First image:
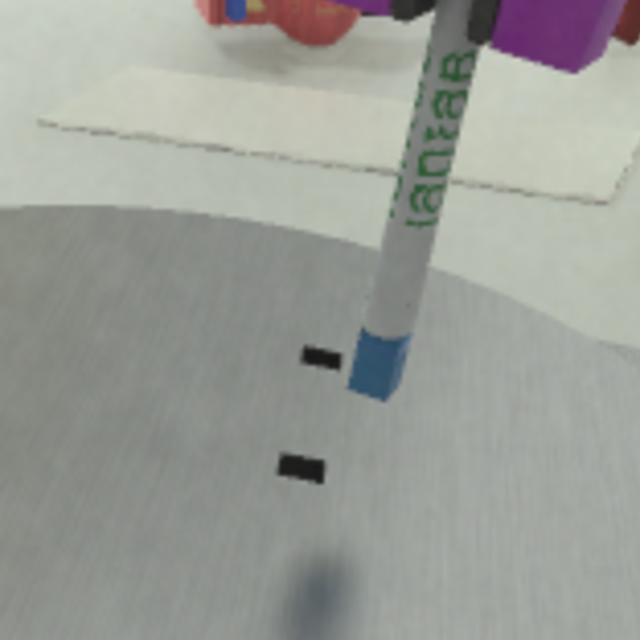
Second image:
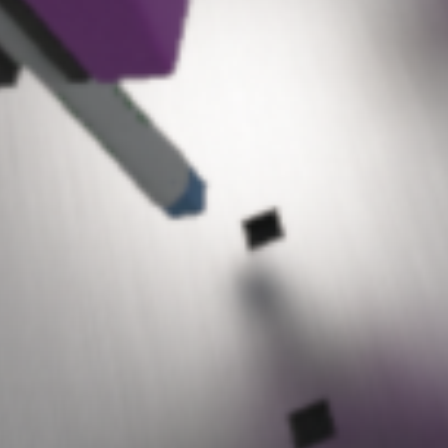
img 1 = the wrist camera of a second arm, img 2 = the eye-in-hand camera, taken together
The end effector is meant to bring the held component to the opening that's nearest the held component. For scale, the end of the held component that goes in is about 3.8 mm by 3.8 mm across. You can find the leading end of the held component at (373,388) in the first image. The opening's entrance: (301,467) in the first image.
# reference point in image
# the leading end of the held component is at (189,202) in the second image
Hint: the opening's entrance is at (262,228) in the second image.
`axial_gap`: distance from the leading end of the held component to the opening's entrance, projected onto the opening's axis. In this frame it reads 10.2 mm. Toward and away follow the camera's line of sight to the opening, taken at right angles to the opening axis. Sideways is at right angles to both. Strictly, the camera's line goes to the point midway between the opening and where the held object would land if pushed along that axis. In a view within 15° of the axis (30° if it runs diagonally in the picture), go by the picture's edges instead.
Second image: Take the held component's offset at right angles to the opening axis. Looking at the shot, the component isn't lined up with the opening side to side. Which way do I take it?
Right

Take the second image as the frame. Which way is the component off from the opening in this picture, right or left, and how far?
Left, 4.1 mm
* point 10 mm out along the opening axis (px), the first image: (321,375)
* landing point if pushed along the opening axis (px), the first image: (350,483)

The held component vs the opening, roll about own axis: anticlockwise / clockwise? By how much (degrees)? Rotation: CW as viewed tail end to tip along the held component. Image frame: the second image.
Unclear from this view: probably between 32° clockwise and 5° anticlockwise. A closer look or another angle would help.
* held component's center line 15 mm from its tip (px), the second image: (136,143)
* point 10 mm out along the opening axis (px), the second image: (235,194)
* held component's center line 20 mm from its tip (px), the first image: (422,181)

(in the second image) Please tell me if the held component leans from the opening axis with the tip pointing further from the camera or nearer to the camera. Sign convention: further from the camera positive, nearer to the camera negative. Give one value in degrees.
0

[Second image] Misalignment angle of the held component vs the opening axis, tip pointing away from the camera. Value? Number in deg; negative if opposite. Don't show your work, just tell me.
0
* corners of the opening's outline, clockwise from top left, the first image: (281,452), (326,461), (322,483), (277,474)
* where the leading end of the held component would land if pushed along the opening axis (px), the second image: (221,237)

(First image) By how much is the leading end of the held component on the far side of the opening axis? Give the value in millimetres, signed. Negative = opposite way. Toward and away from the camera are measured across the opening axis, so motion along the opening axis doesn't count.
-0.9
